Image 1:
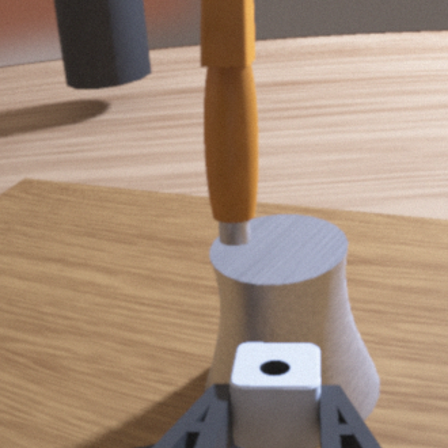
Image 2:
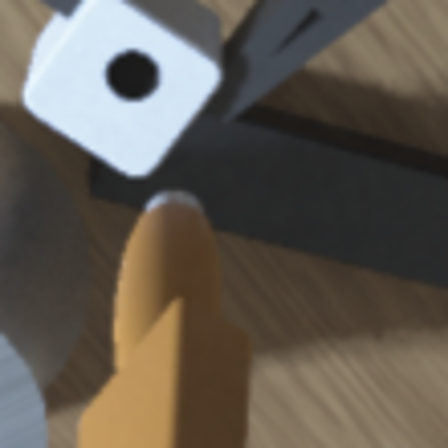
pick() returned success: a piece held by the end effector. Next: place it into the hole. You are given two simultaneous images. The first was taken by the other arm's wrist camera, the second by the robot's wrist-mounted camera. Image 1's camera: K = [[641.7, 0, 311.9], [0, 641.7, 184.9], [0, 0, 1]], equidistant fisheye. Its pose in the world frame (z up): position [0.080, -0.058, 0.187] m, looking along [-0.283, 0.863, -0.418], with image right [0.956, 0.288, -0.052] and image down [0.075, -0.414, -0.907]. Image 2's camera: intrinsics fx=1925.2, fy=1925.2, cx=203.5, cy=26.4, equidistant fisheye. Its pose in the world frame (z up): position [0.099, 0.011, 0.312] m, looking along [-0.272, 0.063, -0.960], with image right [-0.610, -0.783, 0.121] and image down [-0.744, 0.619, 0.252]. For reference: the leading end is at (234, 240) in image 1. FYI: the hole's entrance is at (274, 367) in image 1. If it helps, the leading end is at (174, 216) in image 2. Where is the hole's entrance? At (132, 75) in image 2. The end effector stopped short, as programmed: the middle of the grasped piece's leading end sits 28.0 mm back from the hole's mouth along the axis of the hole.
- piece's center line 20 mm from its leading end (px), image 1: (231, 137)
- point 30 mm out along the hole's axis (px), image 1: (271, 231)
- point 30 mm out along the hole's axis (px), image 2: (119, 185)
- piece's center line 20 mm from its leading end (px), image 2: (169, 309)
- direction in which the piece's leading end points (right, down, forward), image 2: [0.01, -0.34, 0.94]
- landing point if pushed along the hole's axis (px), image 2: (180, 111)
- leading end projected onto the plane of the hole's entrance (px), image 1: (241, 366)
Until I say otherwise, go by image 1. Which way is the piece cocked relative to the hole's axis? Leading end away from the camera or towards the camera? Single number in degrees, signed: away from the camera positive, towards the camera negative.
0.0
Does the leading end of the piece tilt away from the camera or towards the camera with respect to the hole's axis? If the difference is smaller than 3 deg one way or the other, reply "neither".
neither
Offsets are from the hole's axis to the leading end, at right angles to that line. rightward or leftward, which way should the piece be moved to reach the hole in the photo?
rightward
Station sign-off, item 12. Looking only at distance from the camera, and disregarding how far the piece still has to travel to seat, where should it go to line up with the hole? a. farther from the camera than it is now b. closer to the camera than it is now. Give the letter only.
b
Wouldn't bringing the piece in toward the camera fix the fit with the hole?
Yes
